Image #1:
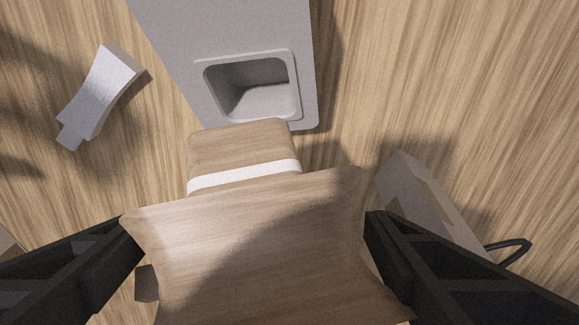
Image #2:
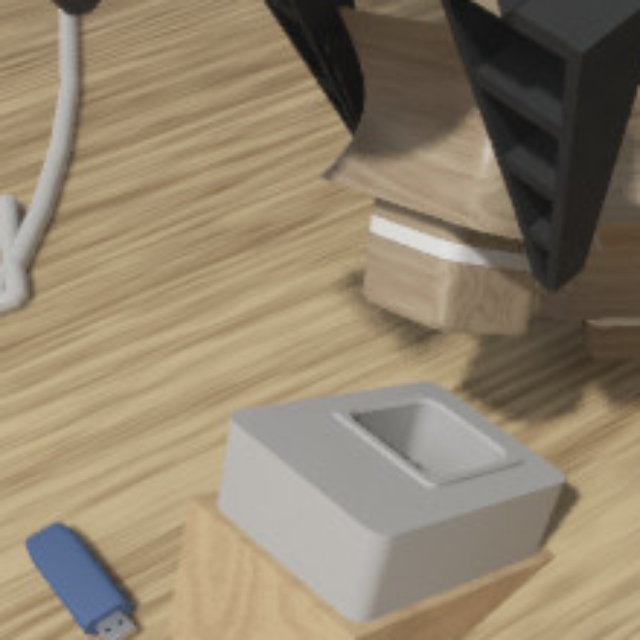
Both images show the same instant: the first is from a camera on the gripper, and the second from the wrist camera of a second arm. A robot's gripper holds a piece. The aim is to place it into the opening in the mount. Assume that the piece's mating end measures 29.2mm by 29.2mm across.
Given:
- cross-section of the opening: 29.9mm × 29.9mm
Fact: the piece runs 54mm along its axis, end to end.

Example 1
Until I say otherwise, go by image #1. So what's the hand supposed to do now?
Swing the piece's tail end 13° left, pivoting on its tip. Turn it 8° counterclockwise, as seen from its tail end. Shift the piece 2 mm right and 7 mm to the far side. Then push it straight in.
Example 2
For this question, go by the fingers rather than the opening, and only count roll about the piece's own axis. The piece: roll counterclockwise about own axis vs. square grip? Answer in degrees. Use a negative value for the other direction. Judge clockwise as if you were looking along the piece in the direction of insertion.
0
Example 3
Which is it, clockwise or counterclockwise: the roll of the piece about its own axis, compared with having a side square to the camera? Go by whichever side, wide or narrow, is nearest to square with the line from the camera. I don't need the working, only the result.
counterclockwise
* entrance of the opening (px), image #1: (252, 94)
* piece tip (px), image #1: (242, 150)
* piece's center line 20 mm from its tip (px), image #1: (253, 210)
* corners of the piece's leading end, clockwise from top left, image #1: (183, 133), (285, 114), (285, 163), (208, 179)
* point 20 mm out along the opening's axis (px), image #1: (249, 134)
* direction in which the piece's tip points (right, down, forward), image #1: [-0.23, -0.85, 0.48]
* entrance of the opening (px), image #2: (430, 434)
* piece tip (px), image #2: (444, 317)
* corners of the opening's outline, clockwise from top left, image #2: (346, 411), (429, 397), (510, 455), (431, 476)
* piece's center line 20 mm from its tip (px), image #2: (460, 223)
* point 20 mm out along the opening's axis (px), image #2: (452, 361)
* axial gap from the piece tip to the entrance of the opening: 32 mm
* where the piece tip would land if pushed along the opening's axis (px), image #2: (410, 438)
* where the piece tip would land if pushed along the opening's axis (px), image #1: (248, 80)
